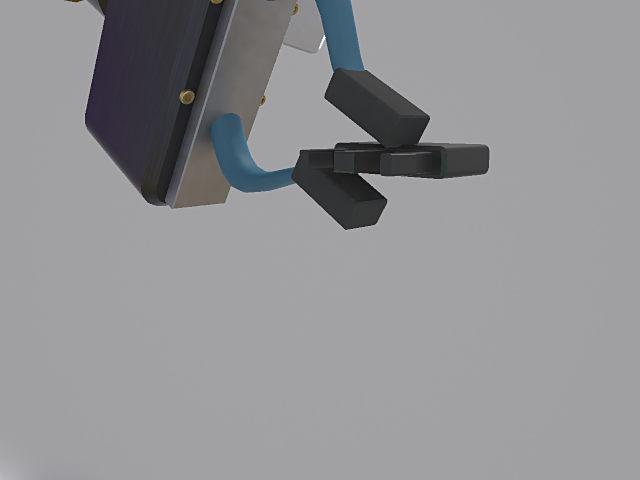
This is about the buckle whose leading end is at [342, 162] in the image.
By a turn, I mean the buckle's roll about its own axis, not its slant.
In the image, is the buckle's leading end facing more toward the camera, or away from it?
toward
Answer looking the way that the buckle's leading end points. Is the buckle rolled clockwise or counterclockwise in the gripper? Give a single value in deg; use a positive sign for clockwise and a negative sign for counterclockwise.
30
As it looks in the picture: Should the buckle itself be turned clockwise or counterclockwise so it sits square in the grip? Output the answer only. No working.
clockwise
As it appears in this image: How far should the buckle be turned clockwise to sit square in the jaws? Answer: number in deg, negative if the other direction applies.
30
